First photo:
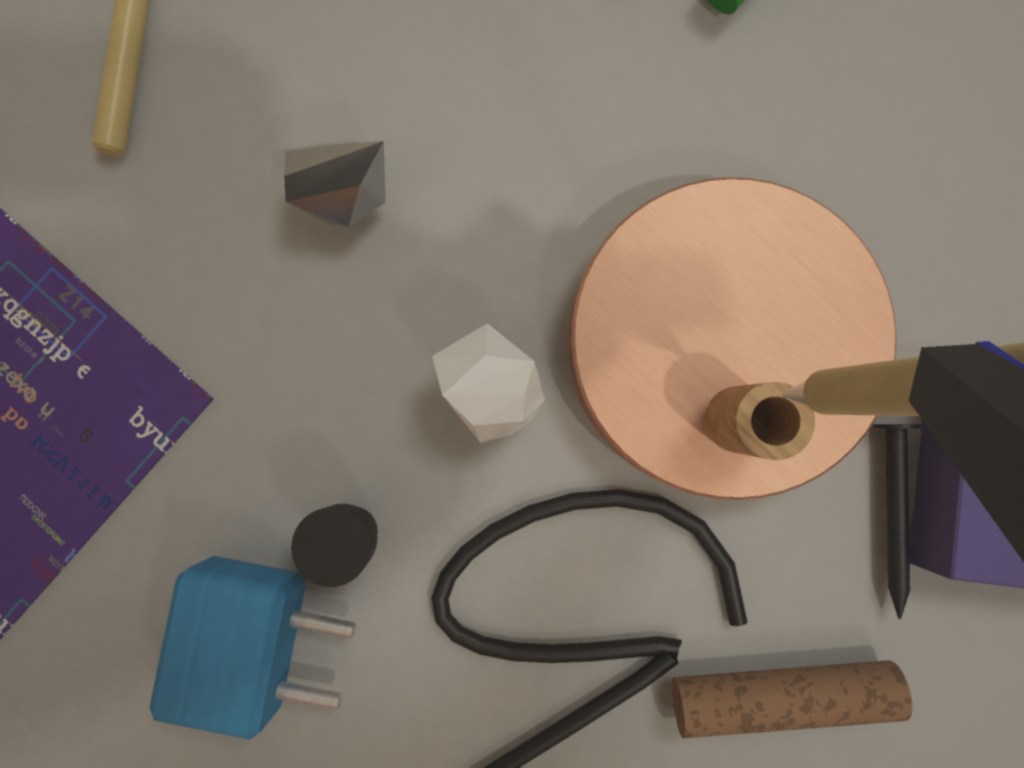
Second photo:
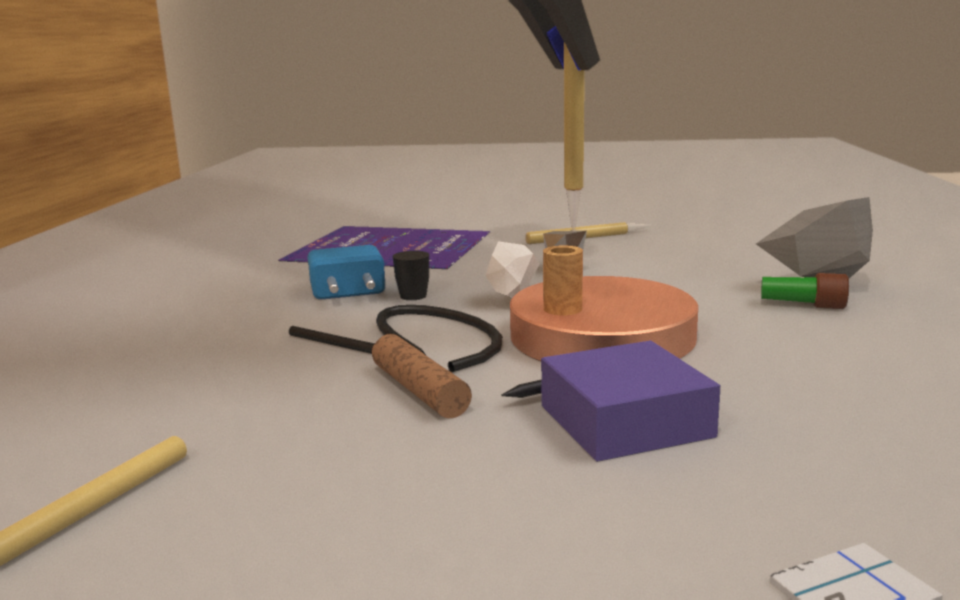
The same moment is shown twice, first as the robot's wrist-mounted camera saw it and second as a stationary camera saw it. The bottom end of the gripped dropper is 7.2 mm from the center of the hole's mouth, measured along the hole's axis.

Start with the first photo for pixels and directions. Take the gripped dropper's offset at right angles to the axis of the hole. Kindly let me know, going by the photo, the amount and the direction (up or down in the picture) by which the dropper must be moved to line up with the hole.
Down, 5.7 mm
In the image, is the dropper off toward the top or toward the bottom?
Top
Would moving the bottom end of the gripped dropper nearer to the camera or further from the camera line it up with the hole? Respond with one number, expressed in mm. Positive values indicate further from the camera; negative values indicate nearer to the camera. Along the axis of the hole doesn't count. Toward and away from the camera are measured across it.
0.5
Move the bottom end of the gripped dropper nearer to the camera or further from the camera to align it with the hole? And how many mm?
0.5 mm further
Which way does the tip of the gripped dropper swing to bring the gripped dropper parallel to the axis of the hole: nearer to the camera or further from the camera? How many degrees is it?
0°
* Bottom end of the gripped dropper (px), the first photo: (785, 394)
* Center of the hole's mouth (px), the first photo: (775, 421)
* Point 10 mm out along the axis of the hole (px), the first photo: (793, 421)
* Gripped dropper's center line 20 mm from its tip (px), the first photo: (826, 391)
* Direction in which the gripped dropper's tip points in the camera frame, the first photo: [0.01, 0.04, 1.00]
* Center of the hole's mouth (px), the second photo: (562, 250)
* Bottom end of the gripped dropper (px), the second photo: (573, 232)
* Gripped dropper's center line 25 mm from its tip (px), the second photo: (573, 175)
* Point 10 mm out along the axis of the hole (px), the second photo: (562, 227)
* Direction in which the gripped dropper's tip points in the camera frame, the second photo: [0.03, 0.95, 0.30]
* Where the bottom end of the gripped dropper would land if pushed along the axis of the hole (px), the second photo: (573, 248)
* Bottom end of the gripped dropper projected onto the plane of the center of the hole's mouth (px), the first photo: (772, 395)
